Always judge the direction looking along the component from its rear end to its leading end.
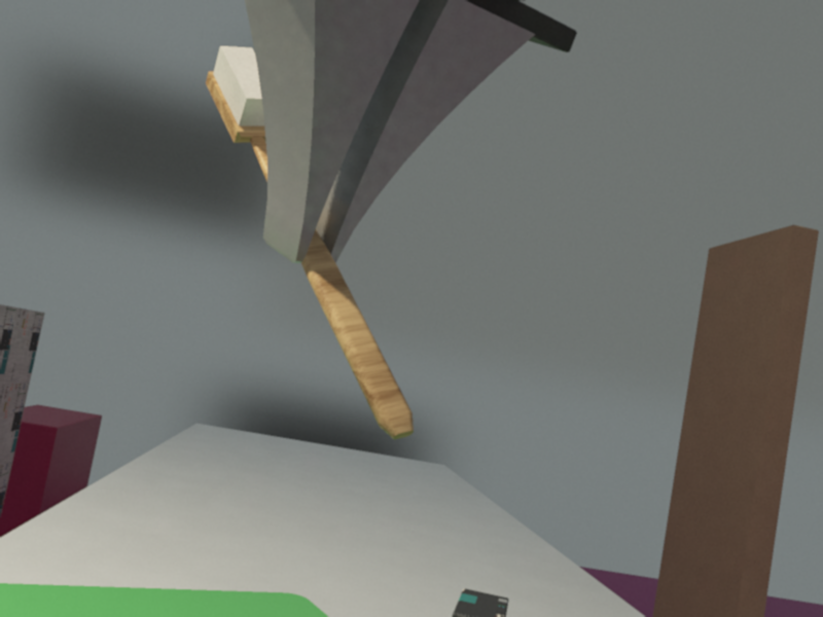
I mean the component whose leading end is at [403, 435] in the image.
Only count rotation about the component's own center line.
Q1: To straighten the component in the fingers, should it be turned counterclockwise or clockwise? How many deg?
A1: 15 degrees counterclockwise
